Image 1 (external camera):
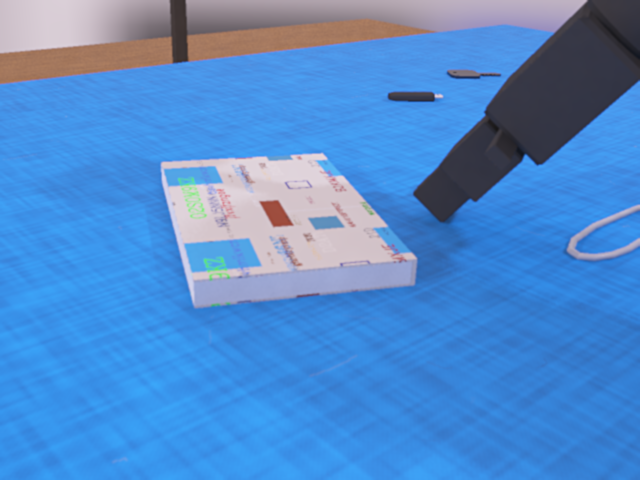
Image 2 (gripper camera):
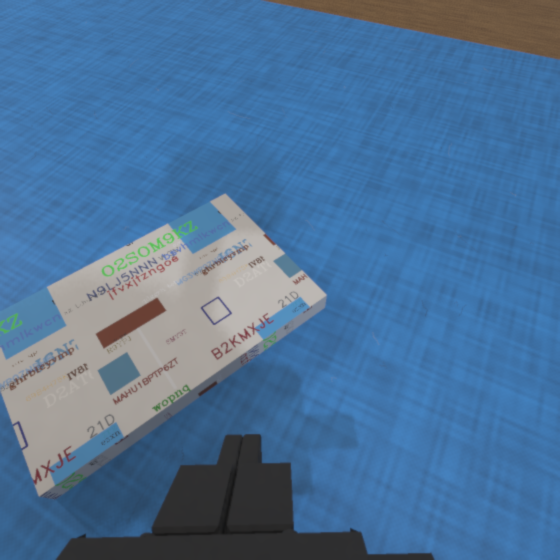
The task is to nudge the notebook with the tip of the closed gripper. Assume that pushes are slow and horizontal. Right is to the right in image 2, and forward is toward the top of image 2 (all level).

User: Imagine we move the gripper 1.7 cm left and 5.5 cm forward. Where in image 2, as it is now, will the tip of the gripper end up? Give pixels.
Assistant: (214, 333)

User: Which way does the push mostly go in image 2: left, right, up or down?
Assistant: up

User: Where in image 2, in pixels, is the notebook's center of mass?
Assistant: (157, 315)

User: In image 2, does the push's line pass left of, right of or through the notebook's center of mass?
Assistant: Right of it

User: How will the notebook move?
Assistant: It slides, and turns counterclockwise by about 15° (seen from above).
